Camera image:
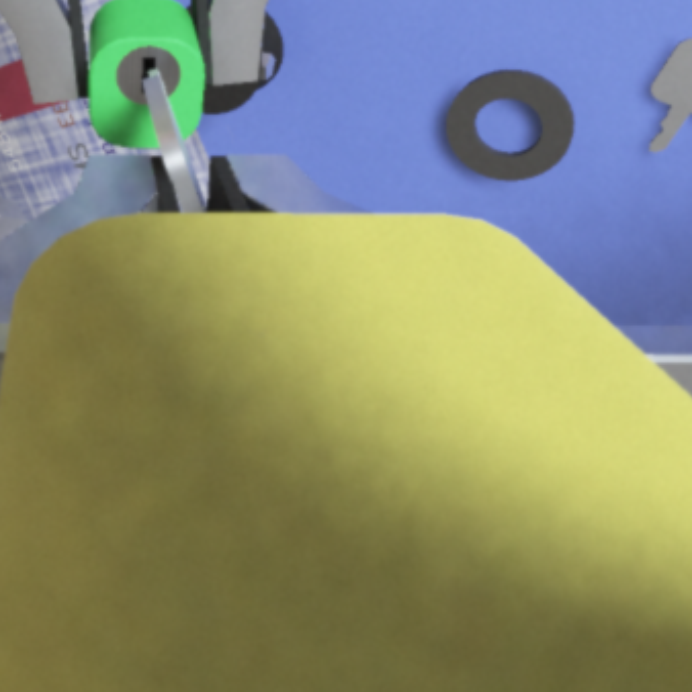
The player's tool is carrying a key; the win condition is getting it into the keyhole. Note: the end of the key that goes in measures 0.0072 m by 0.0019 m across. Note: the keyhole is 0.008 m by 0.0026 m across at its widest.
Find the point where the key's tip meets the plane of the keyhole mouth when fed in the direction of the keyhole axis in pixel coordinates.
[155, 73]
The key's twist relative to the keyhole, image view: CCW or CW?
CCW
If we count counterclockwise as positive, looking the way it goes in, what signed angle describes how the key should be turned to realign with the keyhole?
-21°
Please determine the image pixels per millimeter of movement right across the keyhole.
5.0
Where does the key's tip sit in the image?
[156, 78]
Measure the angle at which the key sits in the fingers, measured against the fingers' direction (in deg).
12 deg
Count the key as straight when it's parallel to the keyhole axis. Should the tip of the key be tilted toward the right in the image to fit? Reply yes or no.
yes
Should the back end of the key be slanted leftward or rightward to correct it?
It should be slanted leftward.
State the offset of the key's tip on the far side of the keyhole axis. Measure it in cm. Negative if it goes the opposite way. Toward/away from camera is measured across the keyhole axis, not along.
-0.01
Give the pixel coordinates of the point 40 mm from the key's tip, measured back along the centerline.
[188, 190]
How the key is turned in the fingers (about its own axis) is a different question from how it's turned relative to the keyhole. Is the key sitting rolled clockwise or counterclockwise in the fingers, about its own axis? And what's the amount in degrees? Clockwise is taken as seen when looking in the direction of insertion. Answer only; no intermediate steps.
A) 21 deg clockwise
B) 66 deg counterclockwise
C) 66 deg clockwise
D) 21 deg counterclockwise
D
